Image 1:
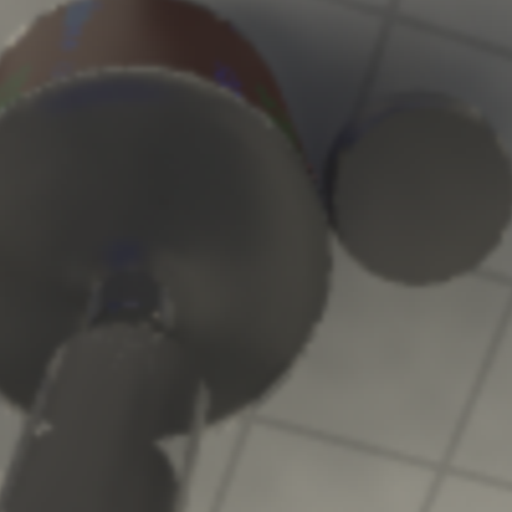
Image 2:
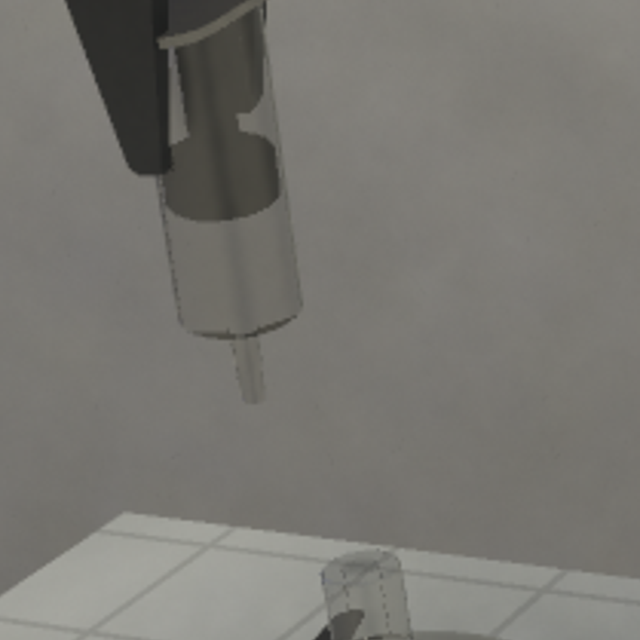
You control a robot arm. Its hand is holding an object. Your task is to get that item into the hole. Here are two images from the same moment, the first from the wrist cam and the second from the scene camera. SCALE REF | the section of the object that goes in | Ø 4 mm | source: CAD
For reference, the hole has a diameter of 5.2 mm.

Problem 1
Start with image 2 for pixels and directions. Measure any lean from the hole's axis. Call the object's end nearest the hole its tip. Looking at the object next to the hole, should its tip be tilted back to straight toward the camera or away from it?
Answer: Its tip should be tilted back toward the camera.
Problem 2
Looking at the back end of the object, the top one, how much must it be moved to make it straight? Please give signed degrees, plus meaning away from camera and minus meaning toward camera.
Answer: +9°
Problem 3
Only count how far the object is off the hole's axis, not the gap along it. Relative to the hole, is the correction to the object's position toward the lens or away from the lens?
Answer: Toward the lens
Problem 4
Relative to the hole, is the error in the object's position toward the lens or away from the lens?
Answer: Away from the lens
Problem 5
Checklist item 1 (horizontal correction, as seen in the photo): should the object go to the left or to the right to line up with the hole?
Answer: Right
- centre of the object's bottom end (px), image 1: [143, 334]
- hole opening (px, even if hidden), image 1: [128, 344]
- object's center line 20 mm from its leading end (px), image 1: [117, 424]
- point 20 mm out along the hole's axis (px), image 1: [128, 410]
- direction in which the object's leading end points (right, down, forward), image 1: [0.17, -0.44, 0.88]
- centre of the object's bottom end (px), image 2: [253, 398]
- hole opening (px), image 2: [360, 566]
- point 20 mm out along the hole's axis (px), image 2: [339, 438]
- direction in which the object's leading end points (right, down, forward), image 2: [0.02, 0.86, 0.50]
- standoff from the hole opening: 25.6 mm
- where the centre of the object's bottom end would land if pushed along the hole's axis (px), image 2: [281, 562]
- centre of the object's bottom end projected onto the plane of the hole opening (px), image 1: [142, 255]
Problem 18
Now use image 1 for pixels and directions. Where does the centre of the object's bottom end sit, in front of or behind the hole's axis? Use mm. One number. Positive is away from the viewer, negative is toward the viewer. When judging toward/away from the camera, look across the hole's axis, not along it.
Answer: -12.2
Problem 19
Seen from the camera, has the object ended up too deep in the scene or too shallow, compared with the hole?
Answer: Too shallow
